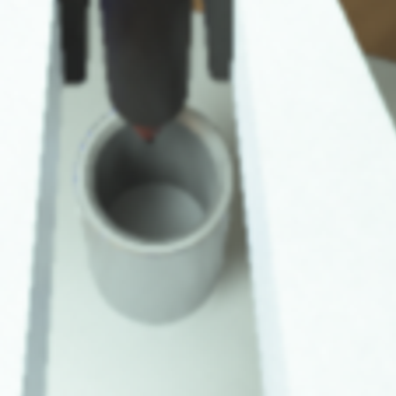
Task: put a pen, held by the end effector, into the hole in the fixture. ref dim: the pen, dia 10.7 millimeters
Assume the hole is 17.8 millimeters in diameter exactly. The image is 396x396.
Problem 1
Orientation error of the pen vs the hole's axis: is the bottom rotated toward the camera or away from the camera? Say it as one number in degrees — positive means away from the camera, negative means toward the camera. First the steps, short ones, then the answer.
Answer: If it were straight, the pen would be seen about 19° from end-on
It's seen about 19° from end-on
Its top leans 19 - 19 = 0°
So: 0

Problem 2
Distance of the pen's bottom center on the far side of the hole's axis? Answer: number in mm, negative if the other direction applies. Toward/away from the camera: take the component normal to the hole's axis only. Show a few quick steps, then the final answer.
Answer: Bottom at [149, 140], hole at [154, 174]
Gap along the axis ≈ 1.0 mm
Pushed straight in, it lands at [149, 142]
Its miss has a component of 31.8 px away from the camera
Scale that way ≈ 6.87 px/mm
Offset = 31.8 / 6.87 = 4.6 mm
So: 4.6

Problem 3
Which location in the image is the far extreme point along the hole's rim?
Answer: [153, 114]

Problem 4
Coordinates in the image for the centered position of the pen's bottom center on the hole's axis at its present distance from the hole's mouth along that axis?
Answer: [154, 172]
